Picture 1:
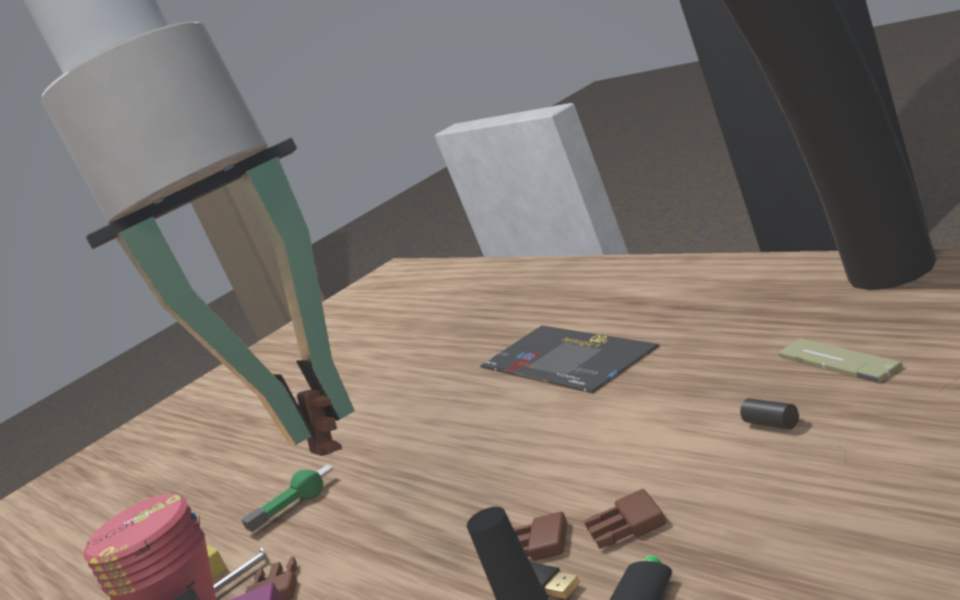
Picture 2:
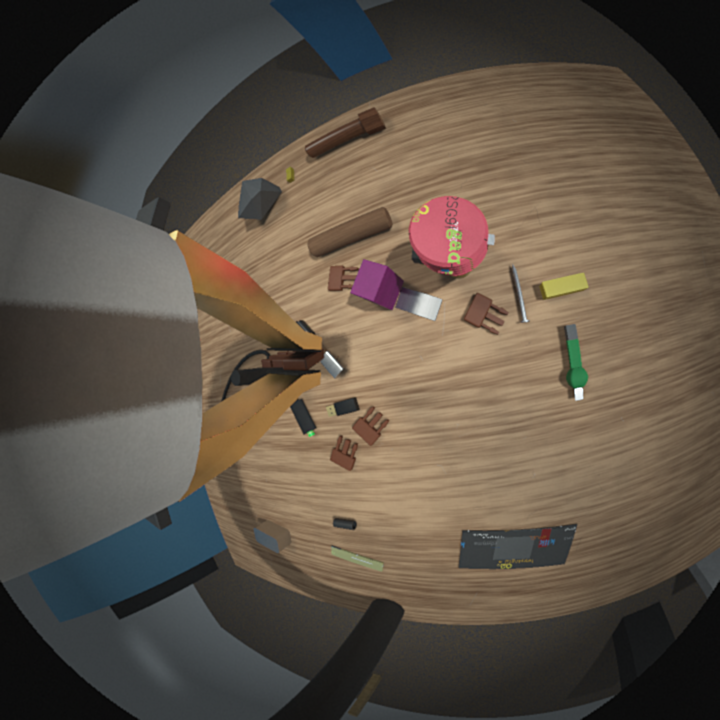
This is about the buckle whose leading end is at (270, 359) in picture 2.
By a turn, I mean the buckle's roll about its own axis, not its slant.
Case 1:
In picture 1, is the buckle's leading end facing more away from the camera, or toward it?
toward
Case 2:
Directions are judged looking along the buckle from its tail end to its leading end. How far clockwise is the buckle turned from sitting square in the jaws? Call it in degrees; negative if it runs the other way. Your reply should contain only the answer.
-15
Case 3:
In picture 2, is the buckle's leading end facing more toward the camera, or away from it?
away
